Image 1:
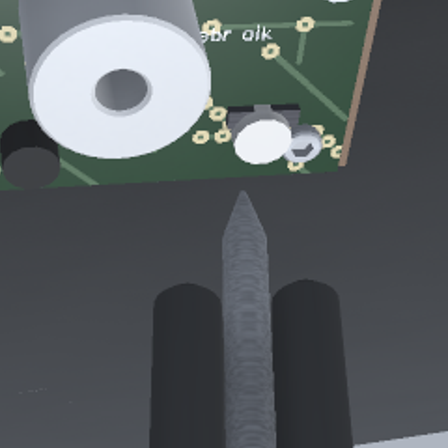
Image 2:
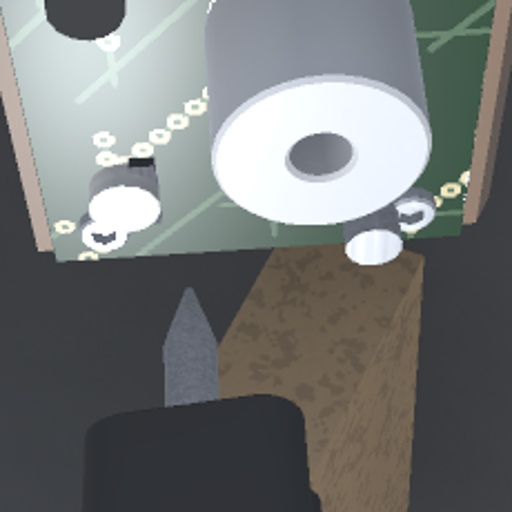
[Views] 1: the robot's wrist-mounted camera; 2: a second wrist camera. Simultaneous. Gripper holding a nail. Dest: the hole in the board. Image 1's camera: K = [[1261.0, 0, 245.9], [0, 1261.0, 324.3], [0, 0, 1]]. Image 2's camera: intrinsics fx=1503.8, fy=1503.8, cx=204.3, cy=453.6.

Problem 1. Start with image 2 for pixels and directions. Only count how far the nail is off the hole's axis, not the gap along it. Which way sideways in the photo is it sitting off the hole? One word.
left
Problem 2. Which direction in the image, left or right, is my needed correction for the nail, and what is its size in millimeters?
Right, 11.8 mm
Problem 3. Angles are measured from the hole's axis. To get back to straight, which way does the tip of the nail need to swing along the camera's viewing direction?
Toward the camera
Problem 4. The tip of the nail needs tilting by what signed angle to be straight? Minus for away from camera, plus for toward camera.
+9°
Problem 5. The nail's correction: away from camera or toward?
Toward the camera.
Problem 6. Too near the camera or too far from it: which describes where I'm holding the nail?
Too far from it.
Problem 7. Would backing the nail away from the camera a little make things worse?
Yes
